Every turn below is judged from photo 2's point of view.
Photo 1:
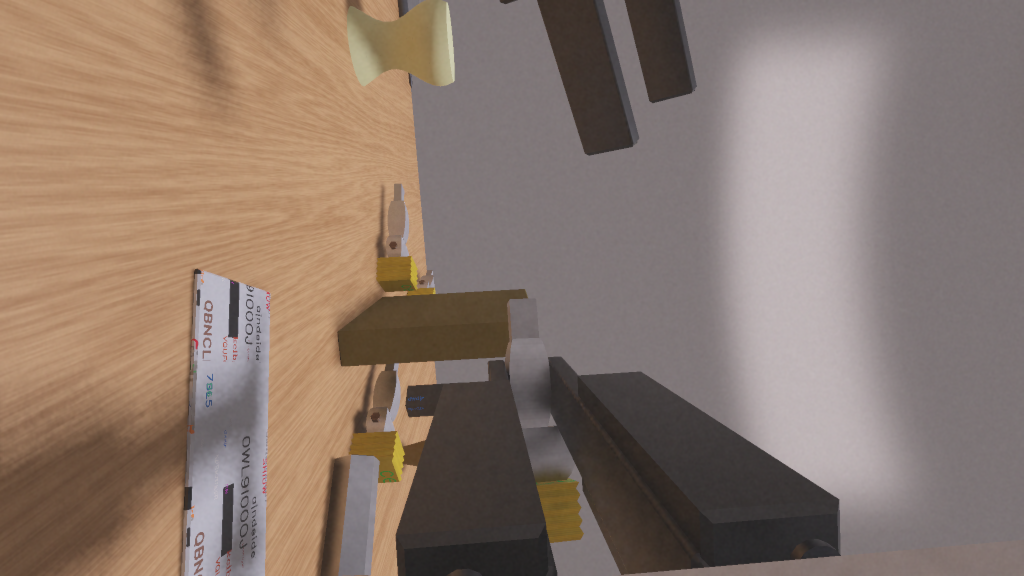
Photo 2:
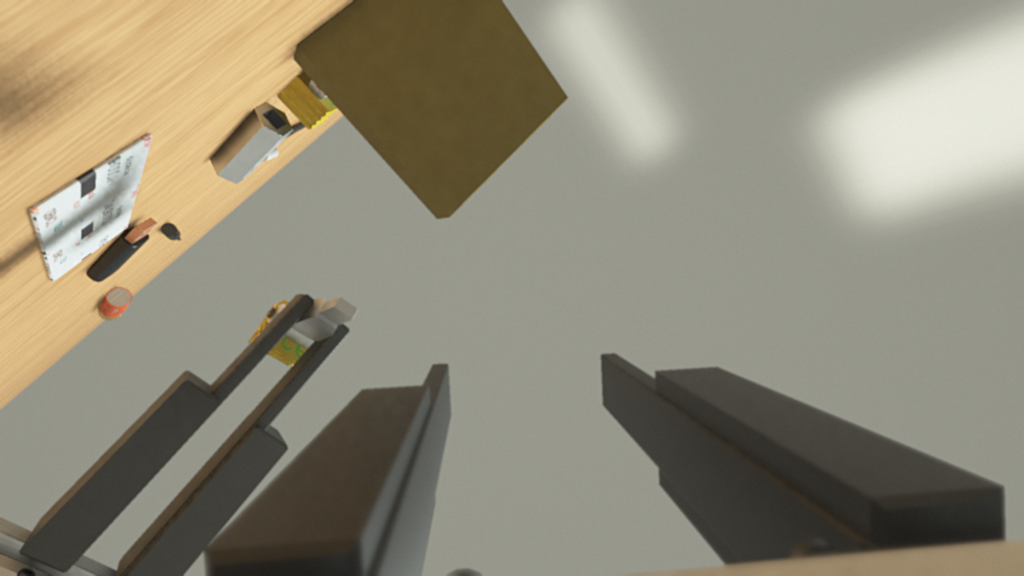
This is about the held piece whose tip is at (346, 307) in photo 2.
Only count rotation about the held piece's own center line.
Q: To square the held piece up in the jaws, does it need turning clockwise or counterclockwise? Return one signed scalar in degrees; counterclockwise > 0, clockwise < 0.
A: -7

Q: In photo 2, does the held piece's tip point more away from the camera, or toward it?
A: Toward

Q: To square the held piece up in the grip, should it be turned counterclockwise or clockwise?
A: Clockwise
